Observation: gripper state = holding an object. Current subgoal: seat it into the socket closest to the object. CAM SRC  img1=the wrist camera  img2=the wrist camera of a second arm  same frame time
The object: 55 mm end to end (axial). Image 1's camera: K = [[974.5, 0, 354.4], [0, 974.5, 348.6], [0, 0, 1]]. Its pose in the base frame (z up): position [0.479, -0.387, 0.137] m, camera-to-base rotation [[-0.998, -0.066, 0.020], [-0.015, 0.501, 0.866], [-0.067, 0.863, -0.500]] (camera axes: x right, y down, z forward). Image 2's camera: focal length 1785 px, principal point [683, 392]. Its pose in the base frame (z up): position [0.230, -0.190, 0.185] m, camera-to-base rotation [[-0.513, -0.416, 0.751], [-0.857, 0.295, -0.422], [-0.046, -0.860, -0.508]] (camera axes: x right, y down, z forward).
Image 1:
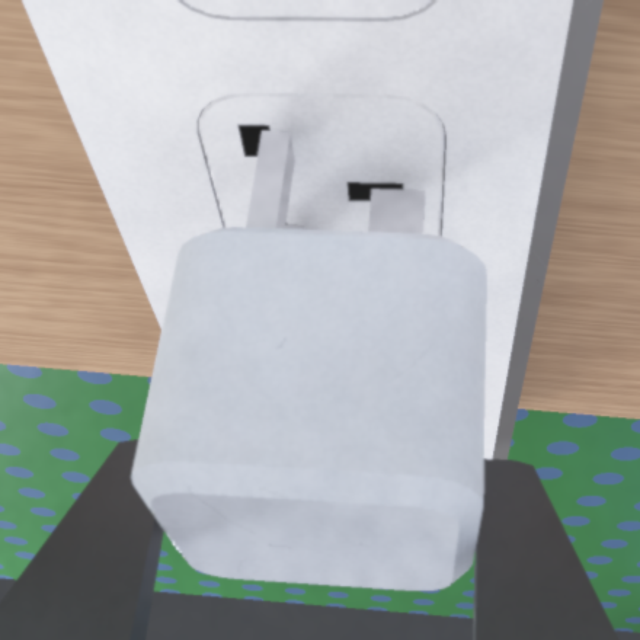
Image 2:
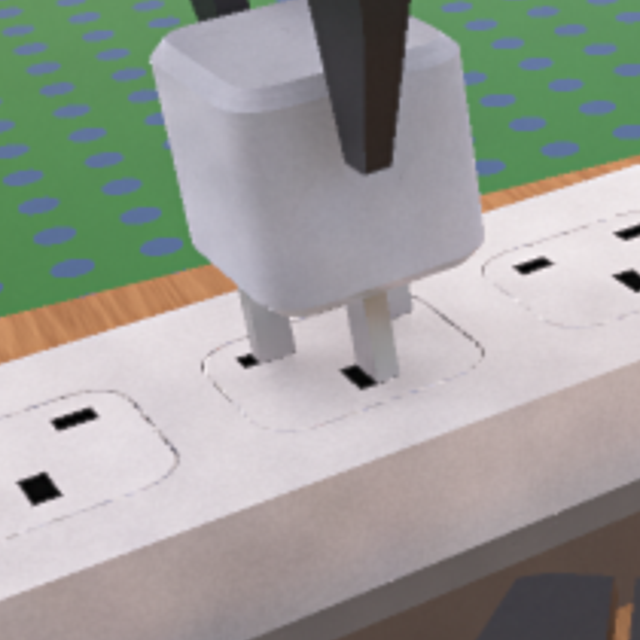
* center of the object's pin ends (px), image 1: [349, 194]
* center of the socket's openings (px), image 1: [327, 191]
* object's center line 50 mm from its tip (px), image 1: [316, 506]
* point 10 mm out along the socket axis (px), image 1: [321, 243]
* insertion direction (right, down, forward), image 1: [0.07, -0.86, 0.50]
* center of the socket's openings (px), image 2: [342, 358]
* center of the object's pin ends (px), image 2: [358, 355]
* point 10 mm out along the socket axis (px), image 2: [334, 305]
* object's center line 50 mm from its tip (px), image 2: [306, 69]
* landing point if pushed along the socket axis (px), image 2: [360, 364]
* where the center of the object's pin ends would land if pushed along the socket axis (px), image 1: [350, 185]

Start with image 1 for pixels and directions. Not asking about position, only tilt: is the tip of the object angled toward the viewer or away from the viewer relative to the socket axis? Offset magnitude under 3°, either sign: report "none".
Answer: none

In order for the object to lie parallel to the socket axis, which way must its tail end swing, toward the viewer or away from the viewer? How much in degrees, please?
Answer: toward, 1°

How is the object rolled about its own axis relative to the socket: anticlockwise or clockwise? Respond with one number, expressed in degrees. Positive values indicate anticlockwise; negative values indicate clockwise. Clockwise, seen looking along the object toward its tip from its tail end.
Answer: 0

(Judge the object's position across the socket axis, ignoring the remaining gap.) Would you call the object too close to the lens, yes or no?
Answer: Yes

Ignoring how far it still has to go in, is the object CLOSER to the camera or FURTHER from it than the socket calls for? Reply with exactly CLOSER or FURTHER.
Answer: CLOSER

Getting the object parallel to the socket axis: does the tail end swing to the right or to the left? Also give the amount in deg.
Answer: right, 1°

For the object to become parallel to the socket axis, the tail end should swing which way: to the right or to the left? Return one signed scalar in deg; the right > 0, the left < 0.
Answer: 1

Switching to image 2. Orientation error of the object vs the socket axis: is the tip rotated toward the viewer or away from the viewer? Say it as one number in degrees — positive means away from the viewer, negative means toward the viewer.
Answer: -1

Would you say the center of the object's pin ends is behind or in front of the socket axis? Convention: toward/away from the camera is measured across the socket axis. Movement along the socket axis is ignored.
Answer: in front

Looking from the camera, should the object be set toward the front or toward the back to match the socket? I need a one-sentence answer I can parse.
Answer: It should be set toward the back.

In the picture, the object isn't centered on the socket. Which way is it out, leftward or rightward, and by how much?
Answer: Rightward, 3 mm

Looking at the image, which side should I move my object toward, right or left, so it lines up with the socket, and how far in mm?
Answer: Left, 3 mm
